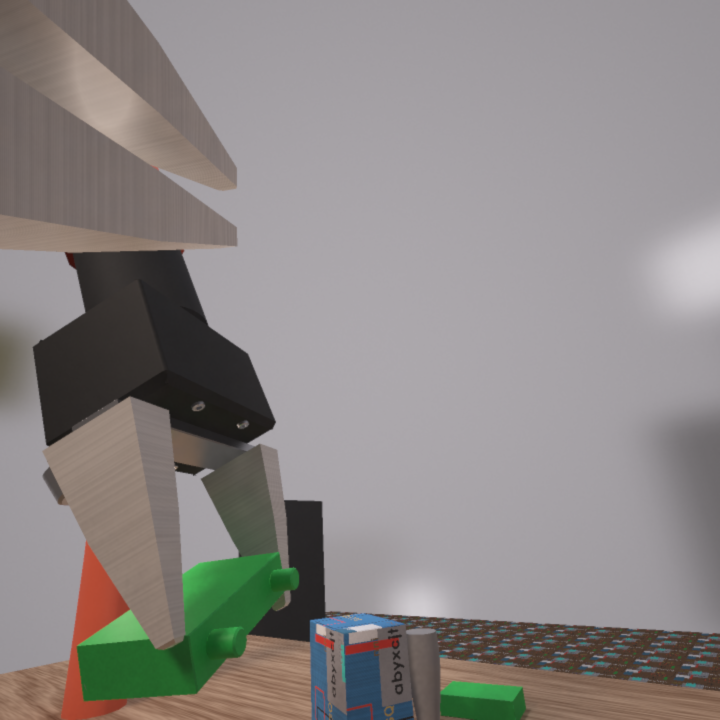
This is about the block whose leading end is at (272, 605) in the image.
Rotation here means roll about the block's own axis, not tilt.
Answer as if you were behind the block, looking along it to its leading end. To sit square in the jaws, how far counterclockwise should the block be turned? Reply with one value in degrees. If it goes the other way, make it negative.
18
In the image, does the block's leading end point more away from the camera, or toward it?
toward
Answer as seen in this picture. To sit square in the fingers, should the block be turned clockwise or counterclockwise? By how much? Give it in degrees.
clockwise, 18°
